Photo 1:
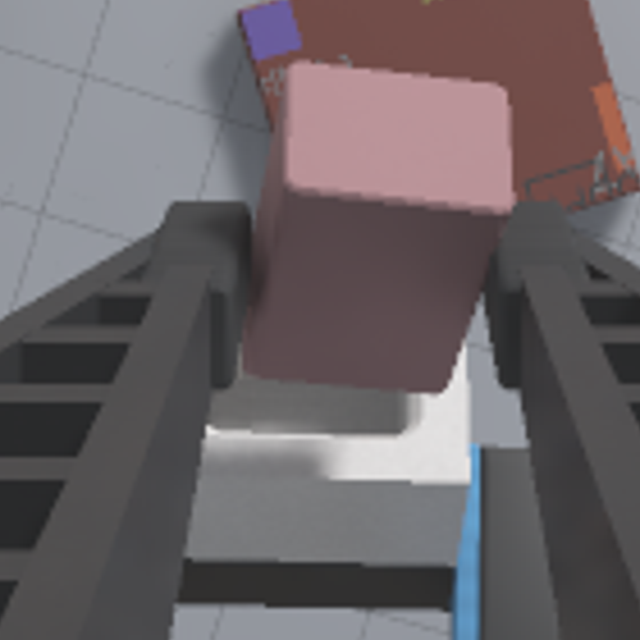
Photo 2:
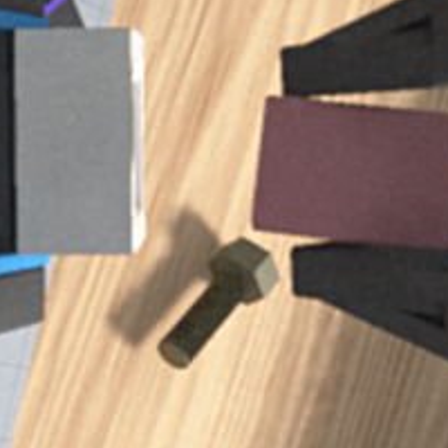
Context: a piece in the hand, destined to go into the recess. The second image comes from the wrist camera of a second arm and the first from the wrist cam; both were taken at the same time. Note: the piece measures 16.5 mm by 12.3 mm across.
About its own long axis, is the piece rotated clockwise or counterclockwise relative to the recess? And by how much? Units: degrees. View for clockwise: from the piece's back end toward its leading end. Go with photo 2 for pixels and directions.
0°
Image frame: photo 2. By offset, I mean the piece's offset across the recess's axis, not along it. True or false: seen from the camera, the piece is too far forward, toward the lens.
True
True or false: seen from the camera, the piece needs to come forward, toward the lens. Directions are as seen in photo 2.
False
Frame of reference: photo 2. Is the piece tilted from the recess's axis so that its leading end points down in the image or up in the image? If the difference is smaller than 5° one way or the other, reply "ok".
Up
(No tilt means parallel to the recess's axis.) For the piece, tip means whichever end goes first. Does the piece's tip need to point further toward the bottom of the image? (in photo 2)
Yes
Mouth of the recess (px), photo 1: (308, 361)
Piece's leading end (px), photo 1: (345, 324)
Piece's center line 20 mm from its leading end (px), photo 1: (389, 168)
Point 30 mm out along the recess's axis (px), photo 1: (319, 141)
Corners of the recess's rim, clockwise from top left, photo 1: (208, 295), (409, 301), (411, 431), (201, 425)
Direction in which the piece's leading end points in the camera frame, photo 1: [-0.17, 0.60, 0.78]
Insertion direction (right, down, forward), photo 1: [-0.05, 0.61, 0.79]
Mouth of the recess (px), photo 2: (138, 139)
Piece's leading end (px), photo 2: (258, 161)
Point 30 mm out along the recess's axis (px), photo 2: (375, 137)
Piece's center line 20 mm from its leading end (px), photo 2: (425, 179)
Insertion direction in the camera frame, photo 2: [-0.98, 0.00, 0.18]
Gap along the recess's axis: 15 mm
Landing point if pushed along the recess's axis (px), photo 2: (135, 162)
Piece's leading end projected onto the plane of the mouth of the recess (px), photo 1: (338, 427)
